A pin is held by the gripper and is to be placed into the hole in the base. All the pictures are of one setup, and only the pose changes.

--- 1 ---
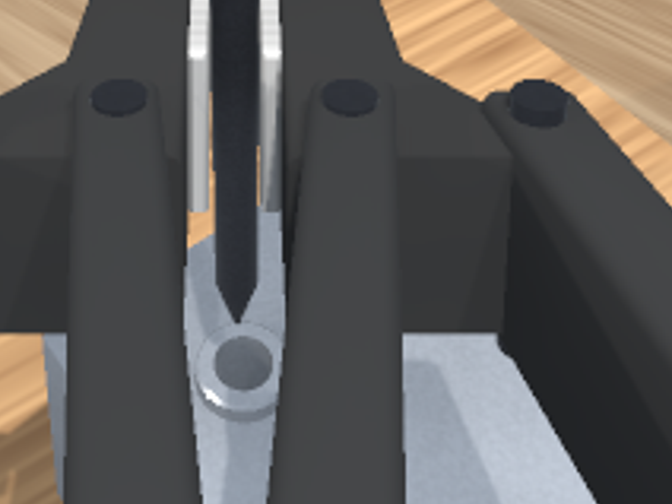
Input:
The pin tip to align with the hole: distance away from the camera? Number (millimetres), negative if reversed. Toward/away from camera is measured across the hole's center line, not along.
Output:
2

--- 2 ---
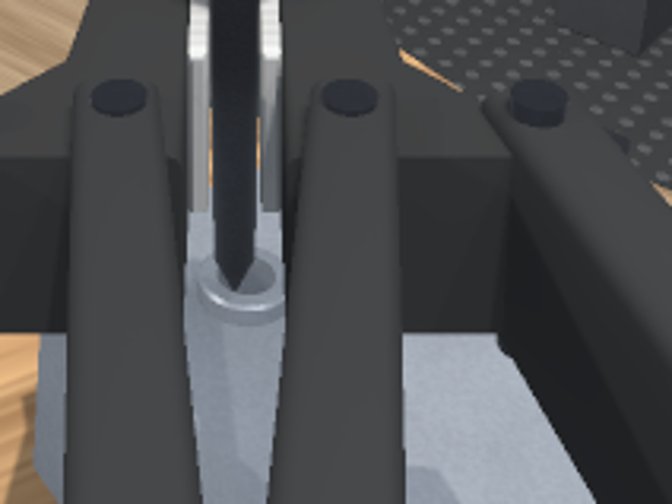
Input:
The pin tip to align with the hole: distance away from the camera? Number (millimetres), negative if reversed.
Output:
3

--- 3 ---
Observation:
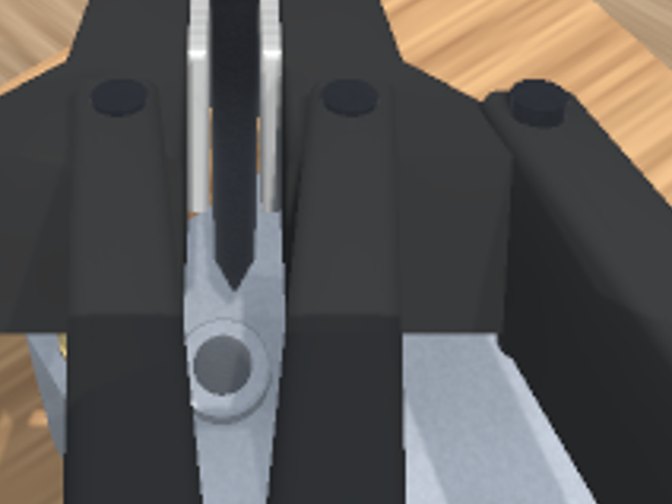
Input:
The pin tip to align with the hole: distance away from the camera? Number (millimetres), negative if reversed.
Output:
-4

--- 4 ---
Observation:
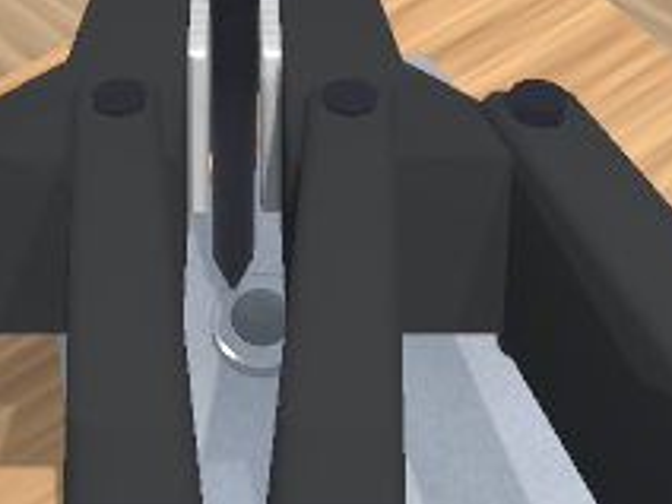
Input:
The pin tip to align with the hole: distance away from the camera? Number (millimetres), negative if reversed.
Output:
-3

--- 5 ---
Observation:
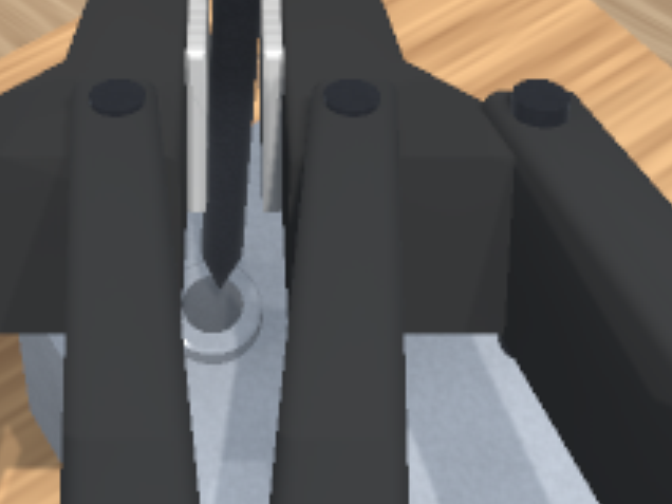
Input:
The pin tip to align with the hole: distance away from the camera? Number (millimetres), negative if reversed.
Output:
-2

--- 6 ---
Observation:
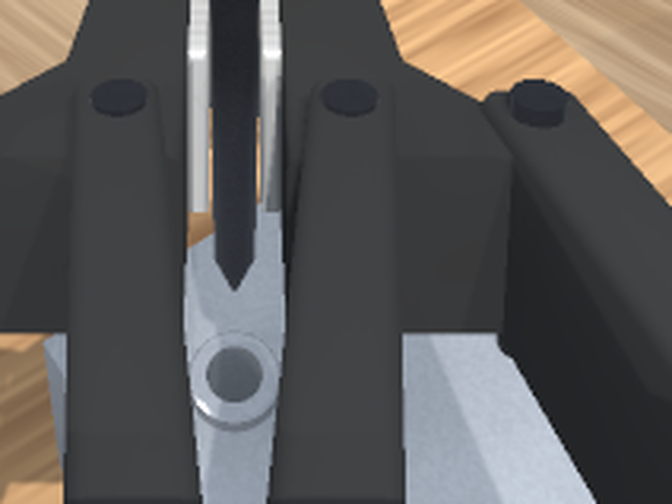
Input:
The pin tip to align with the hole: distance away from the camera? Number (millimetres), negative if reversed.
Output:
0

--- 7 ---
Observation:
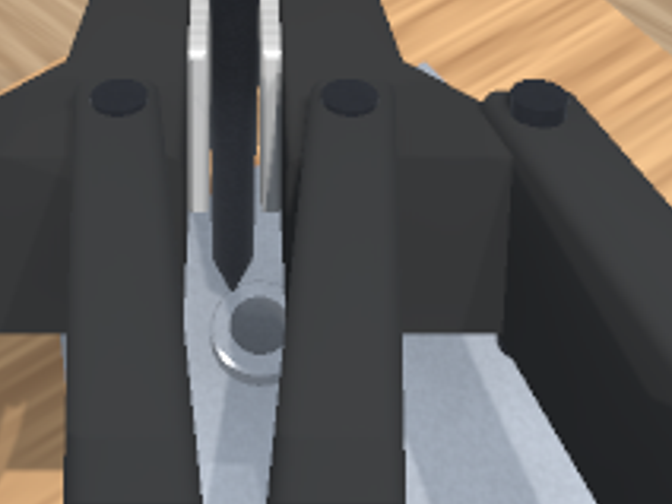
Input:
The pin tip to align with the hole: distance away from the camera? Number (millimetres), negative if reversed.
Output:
-3

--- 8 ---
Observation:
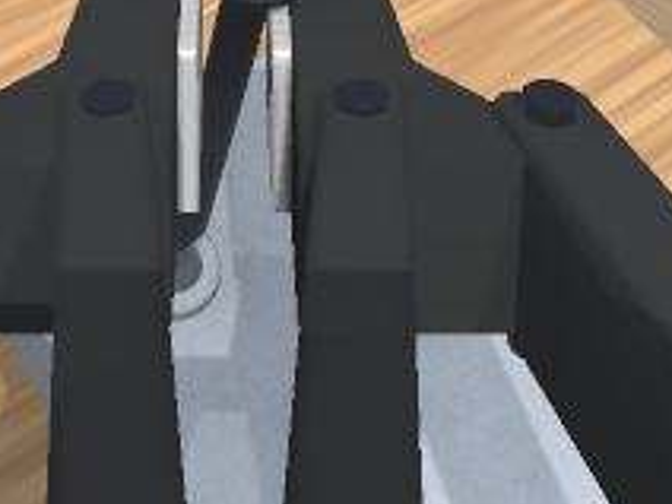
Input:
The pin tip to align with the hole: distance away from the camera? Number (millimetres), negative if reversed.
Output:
2
